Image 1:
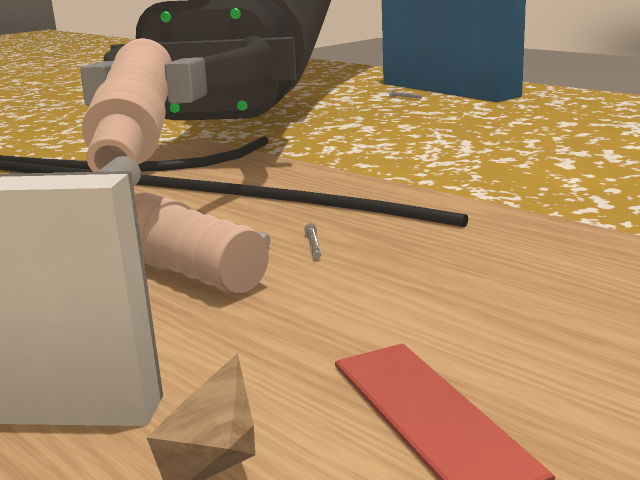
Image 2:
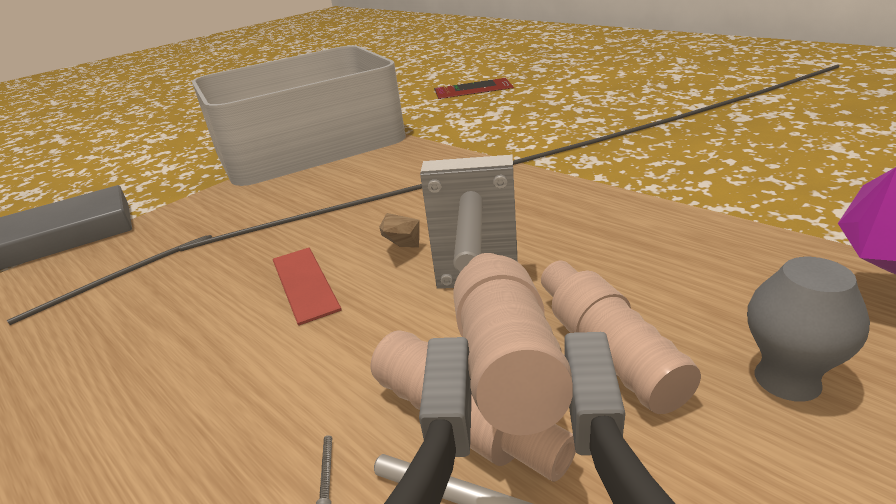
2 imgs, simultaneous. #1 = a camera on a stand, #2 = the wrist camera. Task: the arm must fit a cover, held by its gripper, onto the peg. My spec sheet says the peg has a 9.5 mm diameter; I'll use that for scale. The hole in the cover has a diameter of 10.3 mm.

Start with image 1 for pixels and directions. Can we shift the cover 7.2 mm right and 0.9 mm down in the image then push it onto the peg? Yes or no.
No. Swing the cover's tail end 8° right and 14° down in the image, pivoting on its leading end. Then make that move, and slide it straight on.
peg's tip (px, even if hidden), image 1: [125, 171]
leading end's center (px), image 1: [111, 160]
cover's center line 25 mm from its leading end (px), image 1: [124, 122]
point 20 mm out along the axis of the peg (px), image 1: [146, 153]
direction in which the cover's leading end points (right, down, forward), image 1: [0.04, 0.57, -0.82]
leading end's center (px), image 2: [487, 273]
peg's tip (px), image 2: [466, 264]
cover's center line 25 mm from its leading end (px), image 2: [496, 302]
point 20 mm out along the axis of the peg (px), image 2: [464, 298]
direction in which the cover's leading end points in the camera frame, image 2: [-0.04, -0.30, 0.95]
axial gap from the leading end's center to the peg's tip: 8.4 mm
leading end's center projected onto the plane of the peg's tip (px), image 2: [487, 259]
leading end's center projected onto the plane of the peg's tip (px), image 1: [101, 167]
